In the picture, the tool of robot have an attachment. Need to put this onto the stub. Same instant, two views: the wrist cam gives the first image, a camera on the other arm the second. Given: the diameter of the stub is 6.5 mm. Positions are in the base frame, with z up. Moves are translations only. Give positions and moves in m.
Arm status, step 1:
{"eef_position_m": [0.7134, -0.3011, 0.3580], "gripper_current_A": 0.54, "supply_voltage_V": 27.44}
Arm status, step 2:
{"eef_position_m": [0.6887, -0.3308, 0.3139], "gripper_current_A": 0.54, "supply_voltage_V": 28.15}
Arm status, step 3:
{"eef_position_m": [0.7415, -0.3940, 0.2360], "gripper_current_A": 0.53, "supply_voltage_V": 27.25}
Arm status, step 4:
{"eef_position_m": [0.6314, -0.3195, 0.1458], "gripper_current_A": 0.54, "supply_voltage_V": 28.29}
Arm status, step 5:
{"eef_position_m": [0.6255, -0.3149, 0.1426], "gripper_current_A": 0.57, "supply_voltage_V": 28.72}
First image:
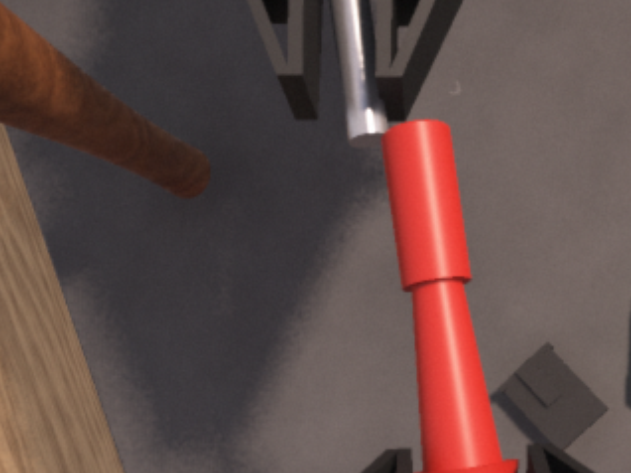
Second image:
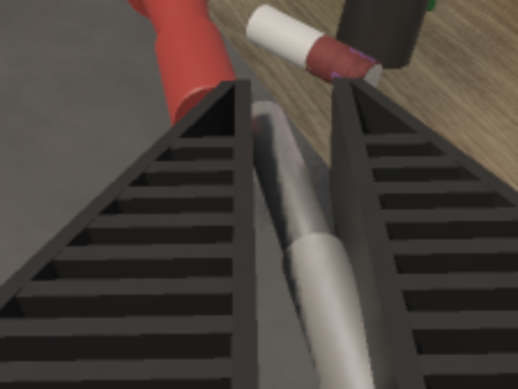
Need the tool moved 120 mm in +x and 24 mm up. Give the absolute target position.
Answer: [0.7455, -0.3149, 0.1666]

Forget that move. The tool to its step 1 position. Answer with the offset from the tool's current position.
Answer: [0.0879, 0.0138, 0.2154]
